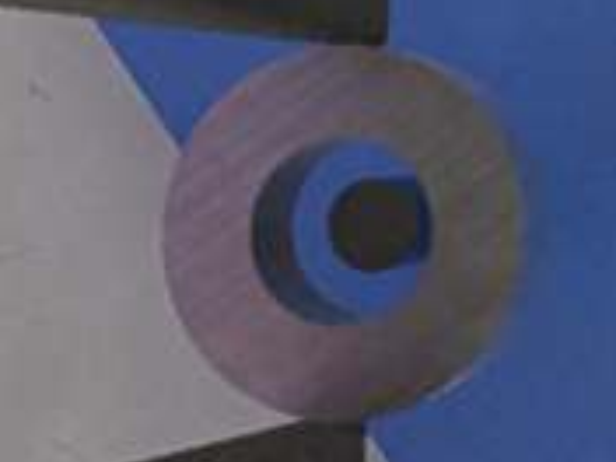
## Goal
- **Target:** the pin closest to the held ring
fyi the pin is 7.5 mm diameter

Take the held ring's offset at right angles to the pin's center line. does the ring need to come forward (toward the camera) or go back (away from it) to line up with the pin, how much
back, 1 mm
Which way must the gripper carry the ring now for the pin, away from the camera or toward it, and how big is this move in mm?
Away from the camera, 1 mm.
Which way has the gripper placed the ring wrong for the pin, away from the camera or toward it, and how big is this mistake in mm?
Toward the camera, 1 mm.
